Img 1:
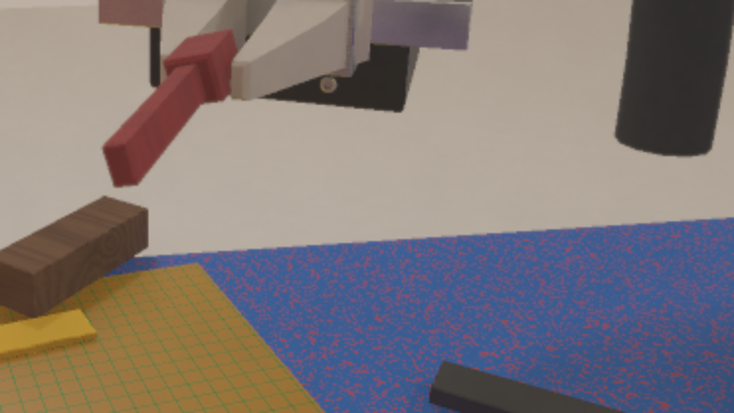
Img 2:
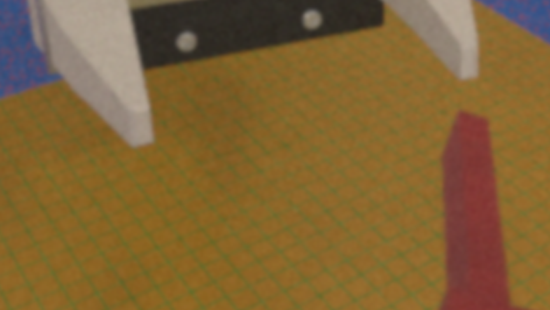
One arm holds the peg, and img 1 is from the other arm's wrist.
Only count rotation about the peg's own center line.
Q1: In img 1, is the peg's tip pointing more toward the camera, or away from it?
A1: Toward

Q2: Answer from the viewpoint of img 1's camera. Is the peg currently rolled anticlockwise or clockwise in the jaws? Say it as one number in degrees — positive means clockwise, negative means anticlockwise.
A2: -15
